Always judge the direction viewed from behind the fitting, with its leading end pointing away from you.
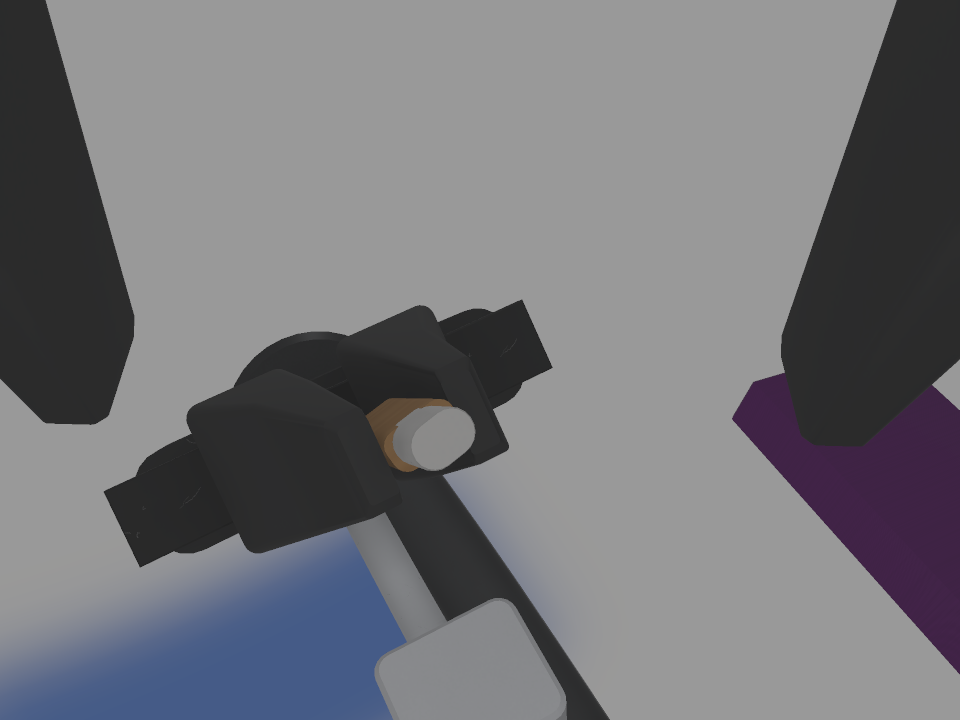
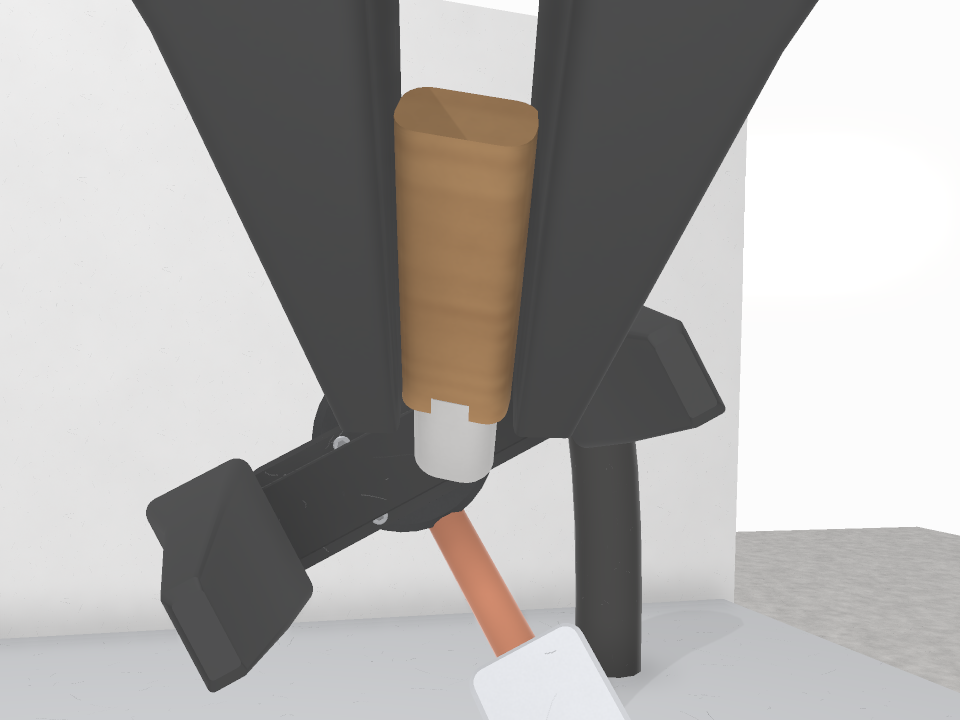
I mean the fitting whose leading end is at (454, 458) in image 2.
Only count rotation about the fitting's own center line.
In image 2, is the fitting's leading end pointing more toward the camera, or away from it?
away
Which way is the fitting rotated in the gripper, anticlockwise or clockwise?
clockwise
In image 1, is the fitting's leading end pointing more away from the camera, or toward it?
toward
